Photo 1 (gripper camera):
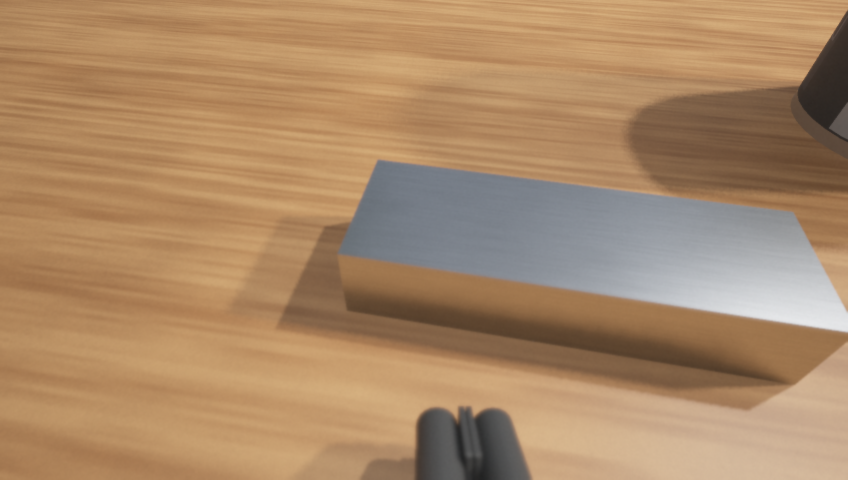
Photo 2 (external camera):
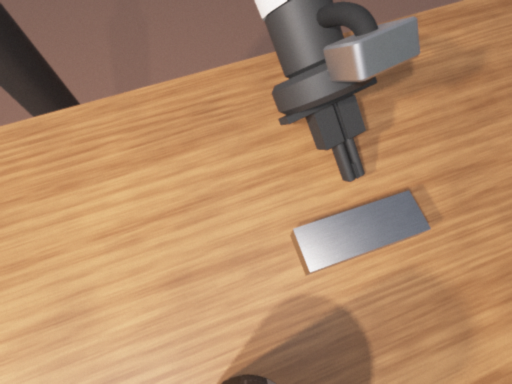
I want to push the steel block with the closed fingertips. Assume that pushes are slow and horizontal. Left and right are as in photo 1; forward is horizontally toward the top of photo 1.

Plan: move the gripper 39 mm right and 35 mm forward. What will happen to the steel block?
It slides, and turns counterclockwise by about 15° (seen from above).

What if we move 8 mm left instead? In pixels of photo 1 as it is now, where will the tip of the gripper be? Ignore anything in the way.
(420, 442)

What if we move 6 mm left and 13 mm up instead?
(431, 409)
